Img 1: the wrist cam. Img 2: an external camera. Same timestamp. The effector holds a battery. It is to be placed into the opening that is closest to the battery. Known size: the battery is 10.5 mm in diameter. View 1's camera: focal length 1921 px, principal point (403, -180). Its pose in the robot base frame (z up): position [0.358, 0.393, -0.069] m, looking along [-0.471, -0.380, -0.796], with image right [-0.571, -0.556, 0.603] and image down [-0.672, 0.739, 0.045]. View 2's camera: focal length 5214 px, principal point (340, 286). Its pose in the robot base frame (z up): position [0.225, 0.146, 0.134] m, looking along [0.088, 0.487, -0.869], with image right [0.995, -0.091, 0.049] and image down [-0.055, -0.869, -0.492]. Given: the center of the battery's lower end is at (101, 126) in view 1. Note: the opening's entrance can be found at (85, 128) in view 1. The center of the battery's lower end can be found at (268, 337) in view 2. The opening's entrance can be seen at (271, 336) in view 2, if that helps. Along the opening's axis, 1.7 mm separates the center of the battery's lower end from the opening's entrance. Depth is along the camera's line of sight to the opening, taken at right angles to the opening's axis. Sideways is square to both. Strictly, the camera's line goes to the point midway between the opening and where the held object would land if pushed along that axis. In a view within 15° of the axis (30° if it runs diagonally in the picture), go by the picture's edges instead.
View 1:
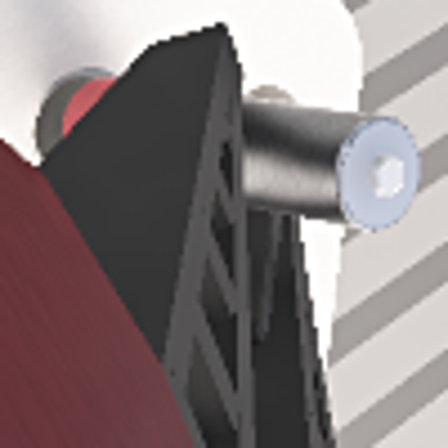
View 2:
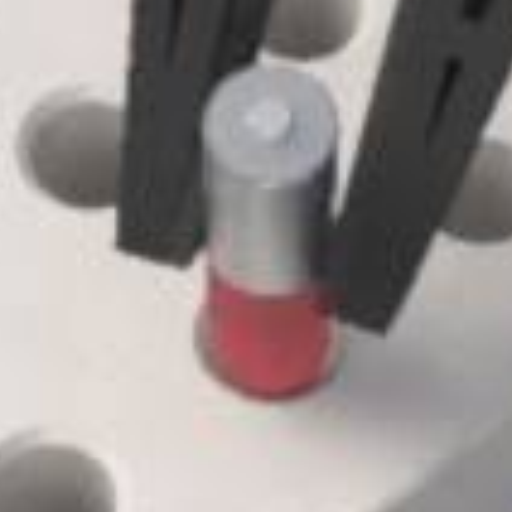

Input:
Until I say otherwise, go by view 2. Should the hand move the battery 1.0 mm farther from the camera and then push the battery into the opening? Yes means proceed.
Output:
No. Tilt the battery's tail end 7 degrees farther from the camera, pivoting on its tip. Then make that move, and slide it straight in.
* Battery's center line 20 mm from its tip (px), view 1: (216, 146)
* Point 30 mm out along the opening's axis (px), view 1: (234, 183)
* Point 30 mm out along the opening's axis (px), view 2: (285, 154)
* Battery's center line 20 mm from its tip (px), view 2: (269, 245)
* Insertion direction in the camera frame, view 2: [-0.05, 0.49, 0.87]
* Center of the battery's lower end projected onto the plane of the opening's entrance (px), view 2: (268, 347)
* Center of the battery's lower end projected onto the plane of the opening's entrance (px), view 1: (93, 123)
